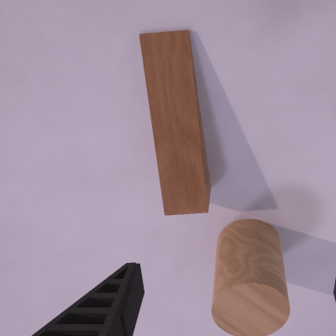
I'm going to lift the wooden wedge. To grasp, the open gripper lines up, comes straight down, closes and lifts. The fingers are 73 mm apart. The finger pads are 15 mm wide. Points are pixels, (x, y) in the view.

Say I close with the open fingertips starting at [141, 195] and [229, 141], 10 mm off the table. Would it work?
Yes
